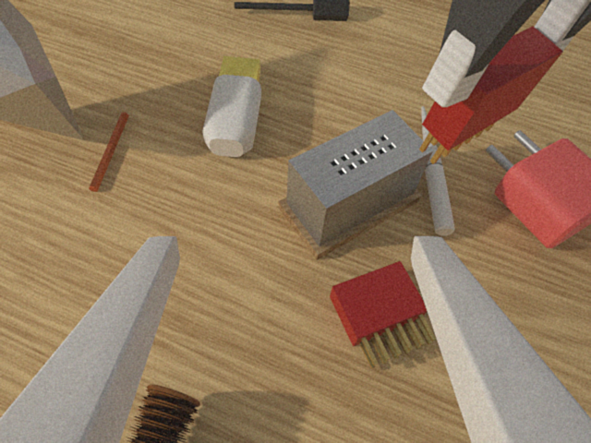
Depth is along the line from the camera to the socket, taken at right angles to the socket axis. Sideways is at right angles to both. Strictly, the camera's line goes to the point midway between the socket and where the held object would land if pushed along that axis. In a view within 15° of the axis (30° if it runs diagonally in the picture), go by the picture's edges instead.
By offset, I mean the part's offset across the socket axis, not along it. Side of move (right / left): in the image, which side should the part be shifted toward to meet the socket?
Left
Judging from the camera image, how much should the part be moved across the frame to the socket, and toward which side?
28.8 mm toward the left
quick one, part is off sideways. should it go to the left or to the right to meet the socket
to the left
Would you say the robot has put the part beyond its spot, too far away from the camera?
No
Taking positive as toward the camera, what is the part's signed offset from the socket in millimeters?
+11.1 mm
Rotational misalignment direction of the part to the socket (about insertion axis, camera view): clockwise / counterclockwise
counterclockwise
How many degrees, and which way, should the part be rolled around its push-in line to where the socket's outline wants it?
3° clockwise.
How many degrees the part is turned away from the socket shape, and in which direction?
3° counterclockwise
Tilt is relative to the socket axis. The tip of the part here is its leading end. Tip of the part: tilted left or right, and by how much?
Left by 5°
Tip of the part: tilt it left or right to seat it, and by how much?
Right by 5°
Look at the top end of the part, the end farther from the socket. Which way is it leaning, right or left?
Right
